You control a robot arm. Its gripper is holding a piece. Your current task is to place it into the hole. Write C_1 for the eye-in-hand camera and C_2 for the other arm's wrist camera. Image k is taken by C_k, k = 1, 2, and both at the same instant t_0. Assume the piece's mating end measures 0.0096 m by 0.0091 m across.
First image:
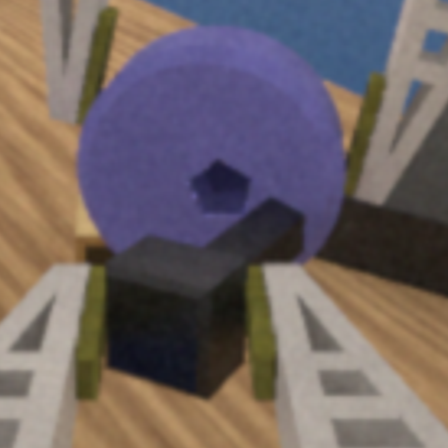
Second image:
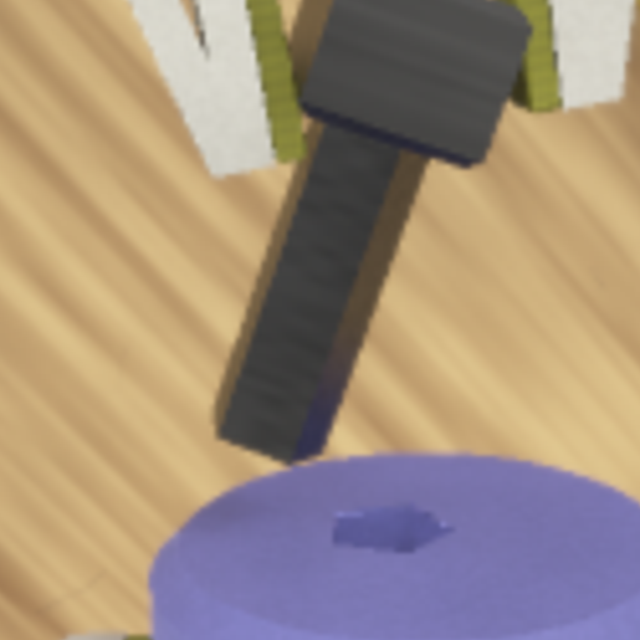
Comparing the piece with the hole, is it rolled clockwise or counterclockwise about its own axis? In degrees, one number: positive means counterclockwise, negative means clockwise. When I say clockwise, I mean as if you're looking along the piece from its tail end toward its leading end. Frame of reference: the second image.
12
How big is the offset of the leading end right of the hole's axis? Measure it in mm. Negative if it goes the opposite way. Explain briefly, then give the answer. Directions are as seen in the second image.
Leading end at [263, 438], hole at [389, 527]
Gap along the axis ≈ 7.5 mm
Pushed straight in, it lands at [266, 527]
Its miss has a component of 123.1 px left
Scale that way ≈ 12.55 px/mm
Offset = 123.1 / 12.55 = 9.8 mm
Answer: -9.8
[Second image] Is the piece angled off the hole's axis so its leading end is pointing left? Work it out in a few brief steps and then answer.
Leading end at [263, 438]
30 mm back along its center line: [391, 74]
If it were straight, that would be at [251, 50]
The difference has a component of 139.0 px right
At about 13.6 px/mm, that's 139.0 / 13.6 = 10.2 mm
Its tail end leans asin(10.2 / 30) = 20° that way, so its leading end points left
Answer: yes
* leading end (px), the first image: [279, 227]
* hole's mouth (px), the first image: [221, 190]
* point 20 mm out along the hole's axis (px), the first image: [204, 246]
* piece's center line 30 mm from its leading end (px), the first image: [182, 308]
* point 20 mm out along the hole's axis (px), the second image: [387, 283]
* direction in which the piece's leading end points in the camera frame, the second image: [-0.34, 0.91, 0.23]
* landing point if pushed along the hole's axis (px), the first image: [281, 207]
